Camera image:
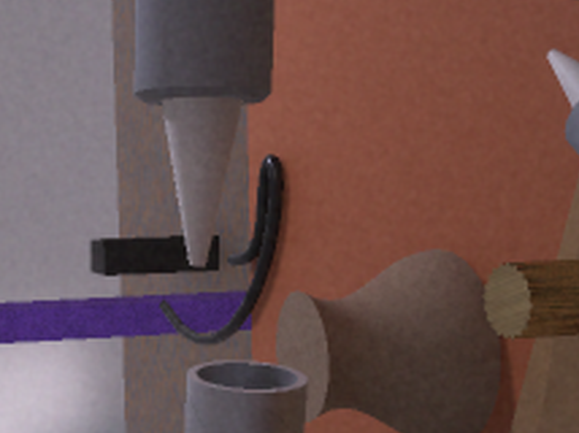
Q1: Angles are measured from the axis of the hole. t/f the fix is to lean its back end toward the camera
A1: true
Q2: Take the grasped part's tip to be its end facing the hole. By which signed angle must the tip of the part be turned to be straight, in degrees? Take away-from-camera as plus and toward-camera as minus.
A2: +4°
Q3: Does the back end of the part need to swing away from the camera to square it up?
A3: No
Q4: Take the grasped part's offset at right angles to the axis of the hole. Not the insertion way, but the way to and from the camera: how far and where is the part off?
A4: 3.4 mm too close to the camera
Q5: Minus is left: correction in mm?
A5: 7.8 mm
